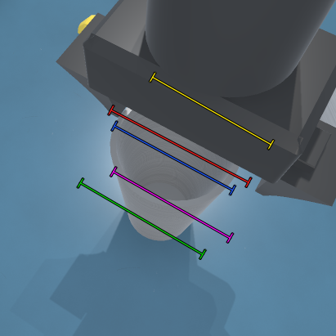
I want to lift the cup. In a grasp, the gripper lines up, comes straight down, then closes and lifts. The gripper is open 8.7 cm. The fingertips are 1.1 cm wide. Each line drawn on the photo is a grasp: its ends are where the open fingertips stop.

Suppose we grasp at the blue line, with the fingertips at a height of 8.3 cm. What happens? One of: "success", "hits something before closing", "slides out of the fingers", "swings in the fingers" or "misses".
success
